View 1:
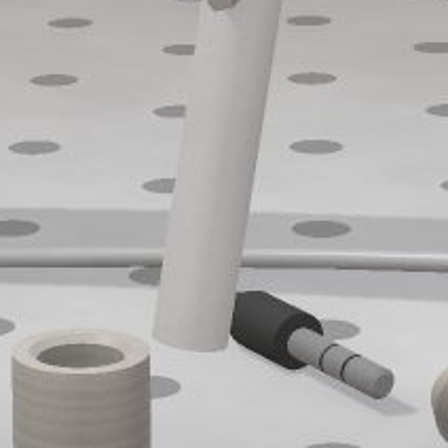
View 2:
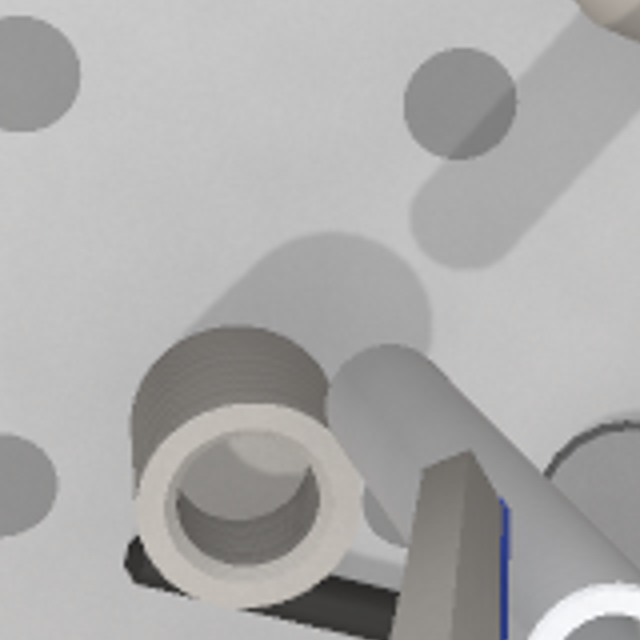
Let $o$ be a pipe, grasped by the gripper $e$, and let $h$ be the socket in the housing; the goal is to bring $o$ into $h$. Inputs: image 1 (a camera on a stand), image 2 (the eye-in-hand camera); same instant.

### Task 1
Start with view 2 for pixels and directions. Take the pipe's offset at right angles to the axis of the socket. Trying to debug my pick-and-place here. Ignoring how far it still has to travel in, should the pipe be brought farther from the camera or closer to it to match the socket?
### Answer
Farther
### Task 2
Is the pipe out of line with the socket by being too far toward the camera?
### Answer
Yes
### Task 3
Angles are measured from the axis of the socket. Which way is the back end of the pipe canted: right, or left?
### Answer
It's canted right.
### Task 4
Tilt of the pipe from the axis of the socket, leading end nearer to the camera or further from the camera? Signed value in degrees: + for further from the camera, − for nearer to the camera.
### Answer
7
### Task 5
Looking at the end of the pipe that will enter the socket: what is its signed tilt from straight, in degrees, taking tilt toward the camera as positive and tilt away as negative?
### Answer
-7°
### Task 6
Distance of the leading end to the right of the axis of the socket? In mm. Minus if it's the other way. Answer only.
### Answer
17.8
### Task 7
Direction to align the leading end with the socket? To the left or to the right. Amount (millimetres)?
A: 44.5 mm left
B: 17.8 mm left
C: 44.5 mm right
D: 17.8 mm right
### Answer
B
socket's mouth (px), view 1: (80, 350)
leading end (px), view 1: (189, 340)
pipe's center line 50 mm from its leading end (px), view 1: (231, 70)
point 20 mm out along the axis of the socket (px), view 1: (79, 246)
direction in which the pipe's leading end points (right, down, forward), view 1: [-0.11, 0.95, 0.30]
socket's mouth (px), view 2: (249, 506)
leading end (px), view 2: (387, 404)
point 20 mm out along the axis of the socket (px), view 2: (263, 586)
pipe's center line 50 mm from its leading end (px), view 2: (495, 535)
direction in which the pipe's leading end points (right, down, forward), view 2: [-0.24, -0.18, 0.95]
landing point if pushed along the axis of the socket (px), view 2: (384, 397)
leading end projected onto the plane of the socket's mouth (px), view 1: (189, 351)
